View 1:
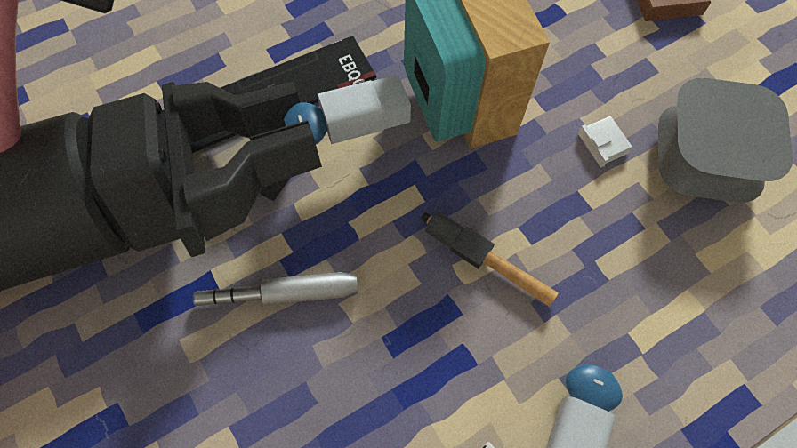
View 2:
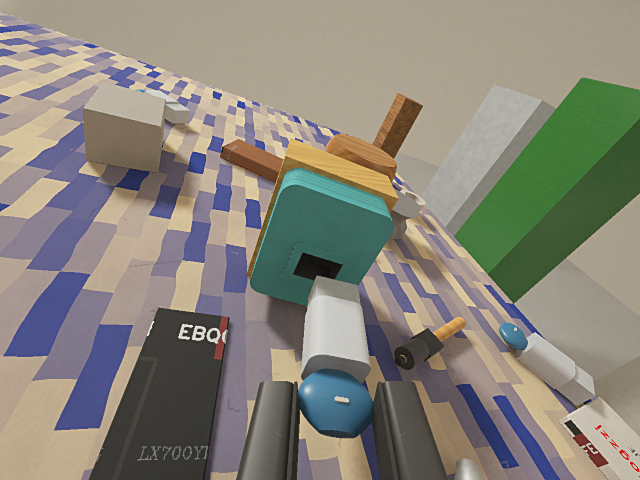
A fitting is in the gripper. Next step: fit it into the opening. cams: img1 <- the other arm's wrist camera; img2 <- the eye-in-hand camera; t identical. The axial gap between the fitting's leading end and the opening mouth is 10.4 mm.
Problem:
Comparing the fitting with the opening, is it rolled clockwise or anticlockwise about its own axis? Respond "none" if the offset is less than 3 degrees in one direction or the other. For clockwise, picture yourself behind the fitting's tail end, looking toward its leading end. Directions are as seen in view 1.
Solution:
anticlockwise
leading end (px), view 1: (404, 98)
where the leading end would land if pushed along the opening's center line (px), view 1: (426, 92)
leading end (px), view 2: (332, 290)
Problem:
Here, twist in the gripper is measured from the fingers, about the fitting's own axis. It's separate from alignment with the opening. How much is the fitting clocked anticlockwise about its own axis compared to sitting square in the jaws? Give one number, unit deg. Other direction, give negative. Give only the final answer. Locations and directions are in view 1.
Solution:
-17
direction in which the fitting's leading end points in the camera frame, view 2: [0.01, -0.56, 0.83]
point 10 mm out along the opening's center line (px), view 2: (317, 285)
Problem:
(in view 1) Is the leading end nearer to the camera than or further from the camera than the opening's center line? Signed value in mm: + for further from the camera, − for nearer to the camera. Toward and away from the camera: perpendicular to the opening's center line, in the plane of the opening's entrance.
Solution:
-4
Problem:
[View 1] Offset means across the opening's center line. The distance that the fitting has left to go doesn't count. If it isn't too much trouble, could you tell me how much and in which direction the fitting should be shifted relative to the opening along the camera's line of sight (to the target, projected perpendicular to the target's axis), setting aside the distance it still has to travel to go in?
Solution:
4 mm away from the camera
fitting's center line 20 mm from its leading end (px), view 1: (361, 109)
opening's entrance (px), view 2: (317, 269)
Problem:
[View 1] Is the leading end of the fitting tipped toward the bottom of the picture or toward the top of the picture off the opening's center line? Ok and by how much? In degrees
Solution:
down, 1 degree
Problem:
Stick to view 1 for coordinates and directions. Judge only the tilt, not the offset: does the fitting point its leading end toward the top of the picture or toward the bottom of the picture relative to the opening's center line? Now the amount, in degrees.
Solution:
down, 1 degree
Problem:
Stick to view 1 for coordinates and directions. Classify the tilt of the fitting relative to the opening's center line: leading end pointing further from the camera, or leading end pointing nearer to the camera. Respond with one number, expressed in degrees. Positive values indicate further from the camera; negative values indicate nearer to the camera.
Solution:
0
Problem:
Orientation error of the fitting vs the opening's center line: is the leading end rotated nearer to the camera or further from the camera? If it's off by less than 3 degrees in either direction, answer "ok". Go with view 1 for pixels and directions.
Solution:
ok
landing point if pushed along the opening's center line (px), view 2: (331, 273)
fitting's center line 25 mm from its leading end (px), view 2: (334, 340)
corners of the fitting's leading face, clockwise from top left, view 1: (398, 75), (410, 104), (410, 120), (398, 92)
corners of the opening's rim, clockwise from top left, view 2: (303, 253), (342, 265), (330, 284), (293, 274)
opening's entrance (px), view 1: (421, 80)
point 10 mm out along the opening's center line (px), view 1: (400, 86)
